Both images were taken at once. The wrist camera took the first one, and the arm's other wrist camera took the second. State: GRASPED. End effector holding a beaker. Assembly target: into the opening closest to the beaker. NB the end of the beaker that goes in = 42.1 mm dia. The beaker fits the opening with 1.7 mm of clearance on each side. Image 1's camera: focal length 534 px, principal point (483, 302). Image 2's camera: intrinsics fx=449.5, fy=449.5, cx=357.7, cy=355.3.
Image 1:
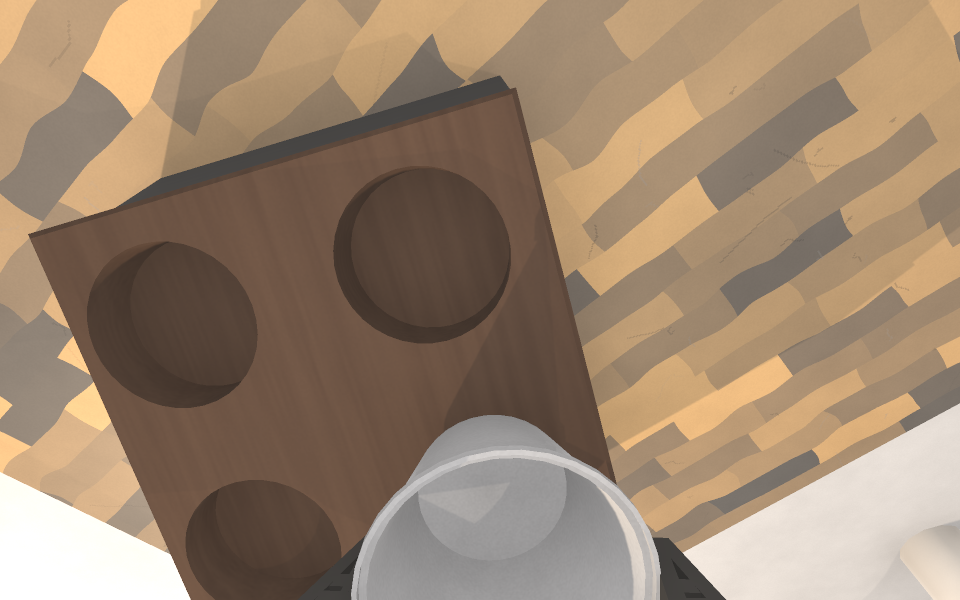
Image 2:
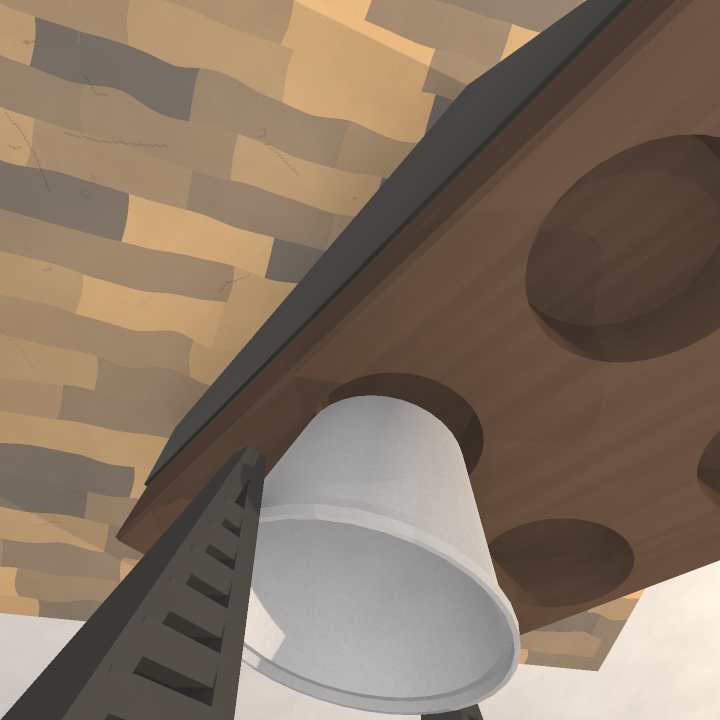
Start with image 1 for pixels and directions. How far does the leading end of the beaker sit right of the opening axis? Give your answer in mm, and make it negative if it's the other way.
-0.5
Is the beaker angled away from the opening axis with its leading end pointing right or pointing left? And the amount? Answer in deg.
left, 4.4 deg
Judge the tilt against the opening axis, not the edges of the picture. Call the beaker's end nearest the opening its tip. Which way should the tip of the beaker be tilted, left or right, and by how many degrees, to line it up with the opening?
Right, 4.4 degrees
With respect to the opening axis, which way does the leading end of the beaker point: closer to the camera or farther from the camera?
farther
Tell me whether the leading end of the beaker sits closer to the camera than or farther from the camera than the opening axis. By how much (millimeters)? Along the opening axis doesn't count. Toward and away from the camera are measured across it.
closer, 4.4 mm
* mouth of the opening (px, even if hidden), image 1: (494, 495)
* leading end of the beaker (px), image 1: (492, 489)
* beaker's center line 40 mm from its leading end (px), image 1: (507, 587)
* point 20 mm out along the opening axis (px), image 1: (494, 541)
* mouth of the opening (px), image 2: (394, 443)
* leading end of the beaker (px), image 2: (380, 462)
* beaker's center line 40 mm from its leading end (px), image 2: (348, 614)
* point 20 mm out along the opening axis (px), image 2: (392, 505)
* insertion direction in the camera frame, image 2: [0.09, -0.53, 0.84]
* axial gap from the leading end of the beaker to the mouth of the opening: 4.2 mm
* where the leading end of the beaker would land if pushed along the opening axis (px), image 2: (381, 450)
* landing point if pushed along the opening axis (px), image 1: (492, 481)
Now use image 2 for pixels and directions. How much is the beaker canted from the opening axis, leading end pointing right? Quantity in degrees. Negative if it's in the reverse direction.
+5.6
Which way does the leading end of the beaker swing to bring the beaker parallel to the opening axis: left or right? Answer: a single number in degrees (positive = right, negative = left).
-5.6
